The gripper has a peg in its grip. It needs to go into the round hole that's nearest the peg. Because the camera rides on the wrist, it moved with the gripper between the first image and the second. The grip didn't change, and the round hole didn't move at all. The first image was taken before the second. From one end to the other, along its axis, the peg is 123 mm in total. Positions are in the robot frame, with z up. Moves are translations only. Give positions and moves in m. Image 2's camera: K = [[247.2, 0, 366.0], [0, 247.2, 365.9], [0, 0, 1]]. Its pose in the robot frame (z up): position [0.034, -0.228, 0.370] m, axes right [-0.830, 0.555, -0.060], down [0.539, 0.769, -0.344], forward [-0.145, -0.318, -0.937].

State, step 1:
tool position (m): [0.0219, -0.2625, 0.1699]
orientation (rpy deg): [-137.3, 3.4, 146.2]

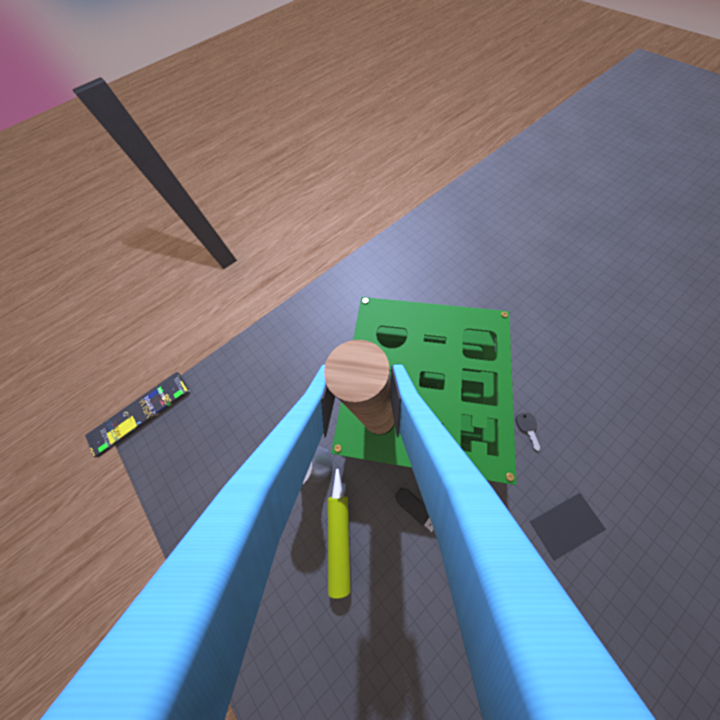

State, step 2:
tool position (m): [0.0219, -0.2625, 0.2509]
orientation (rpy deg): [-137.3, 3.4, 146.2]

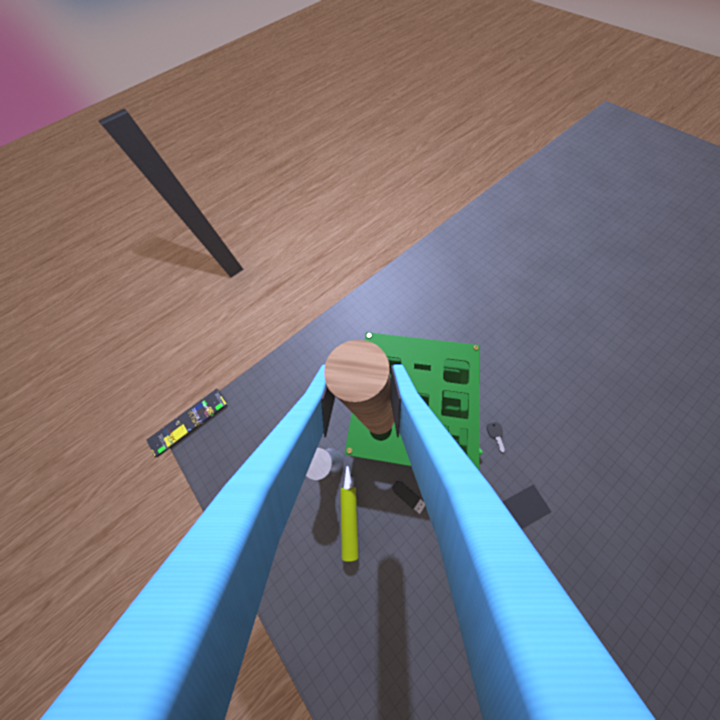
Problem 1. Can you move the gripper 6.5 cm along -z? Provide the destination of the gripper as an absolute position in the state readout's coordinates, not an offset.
[0.0219, -0.2625, 0.1859]
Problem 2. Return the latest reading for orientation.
[-137.3, 3.4, 146.2]
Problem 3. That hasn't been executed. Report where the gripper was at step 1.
[0.0219, -0.2625, 0.1699]
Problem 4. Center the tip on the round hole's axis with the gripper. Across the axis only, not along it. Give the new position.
[0.0212, -0.2618, 0.2509]
